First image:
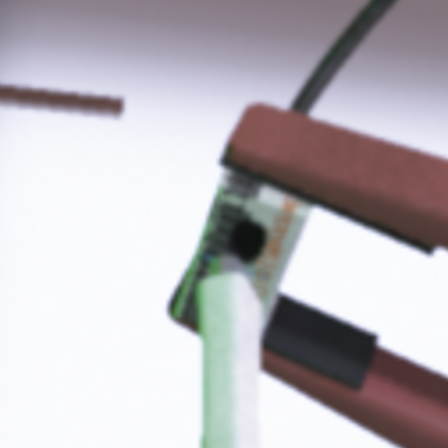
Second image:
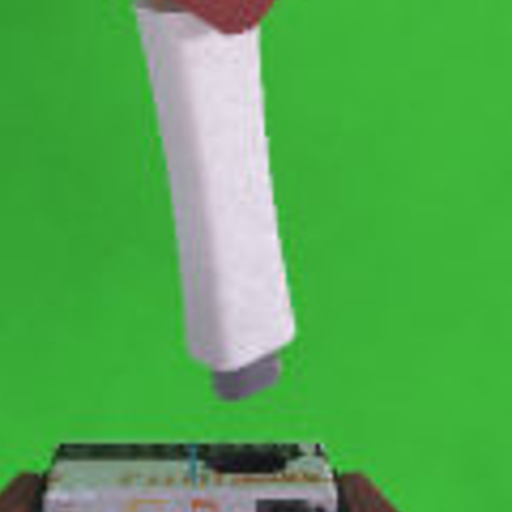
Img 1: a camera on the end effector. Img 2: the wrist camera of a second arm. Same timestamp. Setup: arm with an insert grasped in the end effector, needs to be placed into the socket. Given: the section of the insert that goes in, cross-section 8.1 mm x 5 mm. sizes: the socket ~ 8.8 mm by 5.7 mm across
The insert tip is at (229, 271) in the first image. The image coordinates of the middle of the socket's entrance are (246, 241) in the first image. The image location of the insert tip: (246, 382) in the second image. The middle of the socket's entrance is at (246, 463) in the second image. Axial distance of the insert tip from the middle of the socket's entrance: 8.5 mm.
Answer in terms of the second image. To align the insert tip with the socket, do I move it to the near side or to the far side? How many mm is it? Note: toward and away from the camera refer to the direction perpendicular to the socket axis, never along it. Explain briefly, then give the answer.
The second image: tip at (246, 382), socket at (246, 463)
The first image: tip at (229, 271), socket at (246, 241)
Let g be the gap along the axis, d the offset away from the second image's camera, and s the offset to the right in the second image
s ≈ 0.0 mm
In the second image it looks 8.5 mm out along the axis: 0.93 g + 0.36 d = 8.5
In the first image it looks -1.3 mm across the axis (right is positive): -0.99 d + 0.12 s = -1.3
Solving: g = 8.6 mm, d = 1.3 mm
Final answer: near side, 1.3 mm
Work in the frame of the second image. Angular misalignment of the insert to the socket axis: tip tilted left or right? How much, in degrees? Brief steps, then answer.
Tip at (246, 382)
30 mm back along its center line: (211, 120)
If it were straight, that would be at (250, 98)
The difference has a component of 37.8 px left
At about 10.21 px/mm, that's 37.8 / 10.21 = 3.7 mm
Its back end leans asin(3.7 / 30) = 7° that way, so its tip points right
Final answer: right, 7°
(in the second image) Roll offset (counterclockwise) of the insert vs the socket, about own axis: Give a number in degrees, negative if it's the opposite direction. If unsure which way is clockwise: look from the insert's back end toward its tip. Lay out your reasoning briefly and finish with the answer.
Across its tip, its midline runs from (219, 397) to (274, 368)
Matched to the socket, that would run from (211, 387) to (282, 378)
So it's rolled about 36° counterclockwise
Final answer: 36
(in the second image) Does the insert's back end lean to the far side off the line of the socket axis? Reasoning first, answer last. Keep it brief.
If it were straight, the insert would be seen about 72° from end-on
It's seen about 58° from end-on
Its back end leans 72 - 58 = 14° to the near side, so its tip points to the far side
Final answer: no
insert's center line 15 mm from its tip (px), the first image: (230, 349)
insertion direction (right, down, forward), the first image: [0.19, -0.68, 0.71]
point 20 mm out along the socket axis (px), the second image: (248, 280)
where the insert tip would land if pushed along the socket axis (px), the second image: (246, 458)
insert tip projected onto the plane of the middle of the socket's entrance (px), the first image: (238, 238)
